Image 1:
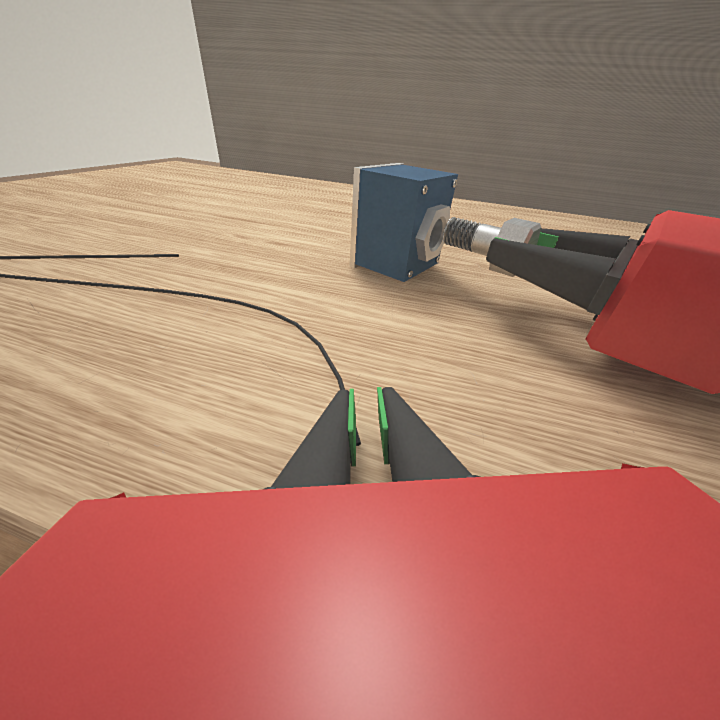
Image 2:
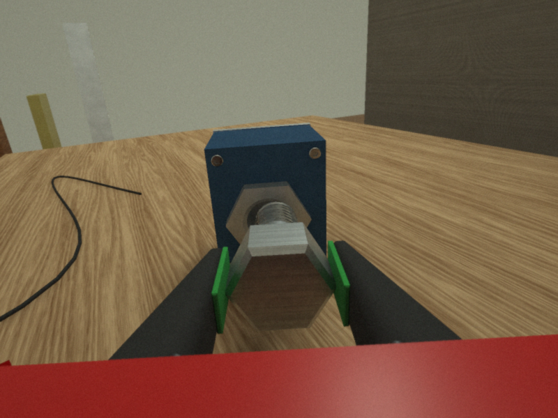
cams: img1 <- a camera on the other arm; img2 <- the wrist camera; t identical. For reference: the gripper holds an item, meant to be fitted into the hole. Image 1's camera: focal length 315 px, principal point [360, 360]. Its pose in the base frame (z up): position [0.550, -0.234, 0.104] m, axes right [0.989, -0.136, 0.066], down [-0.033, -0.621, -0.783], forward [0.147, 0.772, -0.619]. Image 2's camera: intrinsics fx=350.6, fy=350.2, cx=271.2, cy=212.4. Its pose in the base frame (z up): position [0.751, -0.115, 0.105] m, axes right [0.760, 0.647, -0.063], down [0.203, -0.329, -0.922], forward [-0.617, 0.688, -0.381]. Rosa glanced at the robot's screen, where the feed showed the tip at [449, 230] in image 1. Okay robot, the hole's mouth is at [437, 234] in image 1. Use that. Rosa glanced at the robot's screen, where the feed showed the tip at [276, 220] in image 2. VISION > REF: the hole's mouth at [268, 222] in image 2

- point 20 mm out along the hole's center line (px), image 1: [462, 241]
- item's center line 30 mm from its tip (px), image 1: [488, 240]
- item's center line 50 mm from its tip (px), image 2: [279, 279]
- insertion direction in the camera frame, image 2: [-0.06, -0.38, 0.92]
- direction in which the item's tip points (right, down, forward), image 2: [-0.01, -0.37, 0.93]
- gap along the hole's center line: 6.8 mm
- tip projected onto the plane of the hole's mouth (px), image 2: [275, 215]
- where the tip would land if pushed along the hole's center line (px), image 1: [441, 228]
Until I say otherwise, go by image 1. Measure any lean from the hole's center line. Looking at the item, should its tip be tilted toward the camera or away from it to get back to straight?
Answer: toward
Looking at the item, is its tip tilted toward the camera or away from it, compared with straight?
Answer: away
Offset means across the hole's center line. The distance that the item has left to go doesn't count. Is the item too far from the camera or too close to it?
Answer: Too far from the camera, by 2.2 mm.
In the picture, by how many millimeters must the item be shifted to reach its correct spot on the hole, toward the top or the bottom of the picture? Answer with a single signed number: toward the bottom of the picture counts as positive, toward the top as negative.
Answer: +4.6 mm
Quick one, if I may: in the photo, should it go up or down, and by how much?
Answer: Down, 4.6 mm
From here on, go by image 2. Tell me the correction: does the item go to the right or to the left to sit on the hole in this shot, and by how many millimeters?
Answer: To the left, 3.7 millimeters
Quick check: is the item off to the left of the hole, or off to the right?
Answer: It's off to the right.
